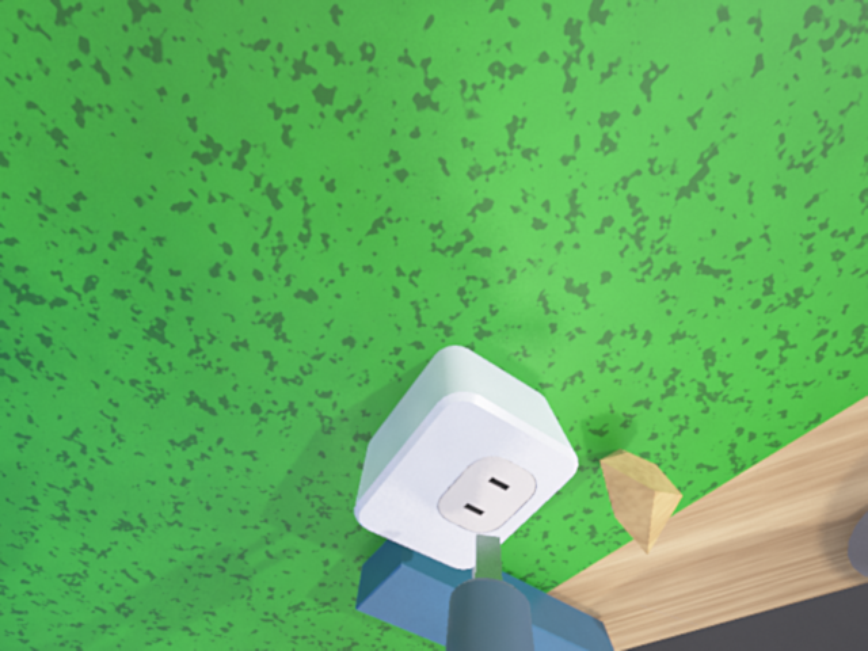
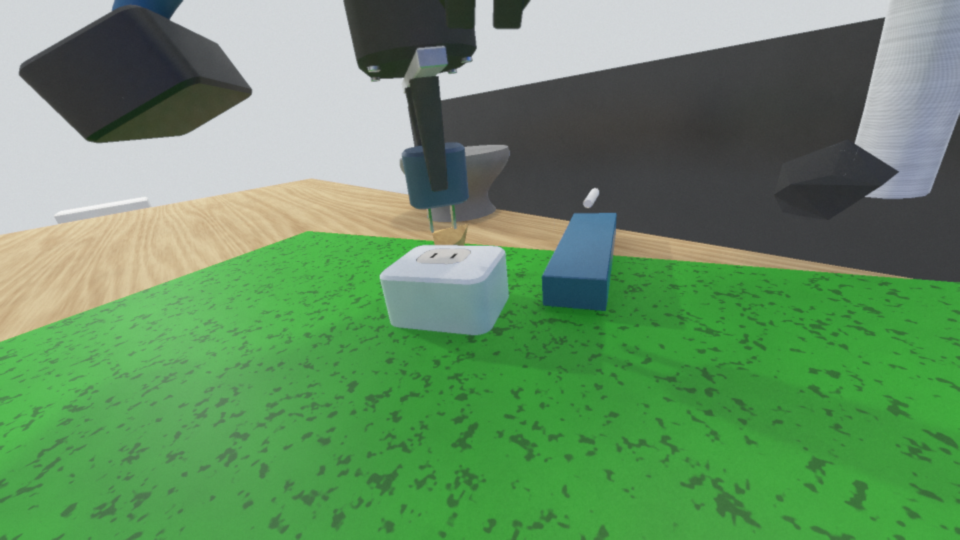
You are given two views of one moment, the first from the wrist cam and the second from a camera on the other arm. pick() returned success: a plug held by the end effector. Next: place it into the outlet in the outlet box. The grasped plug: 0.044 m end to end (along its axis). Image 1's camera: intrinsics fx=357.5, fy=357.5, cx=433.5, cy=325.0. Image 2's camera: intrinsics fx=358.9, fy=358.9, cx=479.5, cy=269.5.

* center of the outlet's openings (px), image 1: [486, 496]
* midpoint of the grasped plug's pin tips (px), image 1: [486, 552]
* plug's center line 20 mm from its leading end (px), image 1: [486, 640]
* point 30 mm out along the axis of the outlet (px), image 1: [506, 603]
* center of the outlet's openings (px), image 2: [443, 255]
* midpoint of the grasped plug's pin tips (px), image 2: [443, 229]
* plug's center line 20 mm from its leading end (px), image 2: [438, 194]
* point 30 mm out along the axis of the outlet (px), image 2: [435, 204]
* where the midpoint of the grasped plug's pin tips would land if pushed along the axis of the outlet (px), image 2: [447, 256]
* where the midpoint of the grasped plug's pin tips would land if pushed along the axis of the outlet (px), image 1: [477, 501]
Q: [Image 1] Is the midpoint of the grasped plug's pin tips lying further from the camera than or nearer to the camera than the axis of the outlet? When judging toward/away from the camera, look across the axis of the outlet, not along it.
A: further
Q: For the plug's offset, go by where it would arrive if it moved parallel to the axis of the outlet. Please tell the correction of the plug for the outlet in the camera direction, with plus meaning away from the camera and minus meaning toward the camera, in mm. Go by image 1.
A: -1.2 mm
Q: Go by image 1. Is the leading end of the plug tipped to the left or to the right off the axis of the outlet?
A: right
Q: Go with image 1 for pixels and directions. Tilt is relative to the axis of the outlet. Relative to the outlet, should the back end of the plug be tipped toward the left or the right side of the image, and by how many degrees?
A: Toward the right side, 8 degrees
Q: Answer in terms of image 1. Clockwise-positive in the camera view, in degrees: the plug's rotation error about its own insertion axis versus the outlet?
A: -34°
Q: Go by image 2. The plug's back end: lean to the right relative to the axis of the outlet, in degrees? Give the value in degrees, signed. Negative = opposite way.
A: 1
